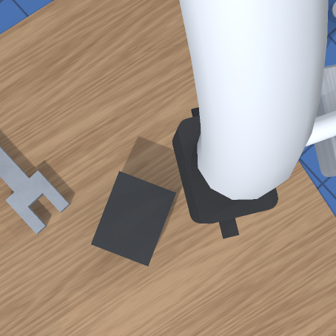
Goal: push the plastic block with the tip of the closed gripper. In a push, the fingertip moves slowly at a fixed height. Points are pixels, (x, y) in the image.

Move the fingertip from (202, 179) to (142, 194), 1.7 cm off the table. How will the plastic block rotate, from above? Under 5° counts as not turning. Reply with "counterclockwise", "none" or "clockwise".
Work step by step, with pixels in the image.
In the image, it goes mostly left.
The center of mass is at (133, 218).
The push's line passes above the center of mass.
Pushing left, above the center of mass, turns it counterclockwise.
Answer: counterclockwise
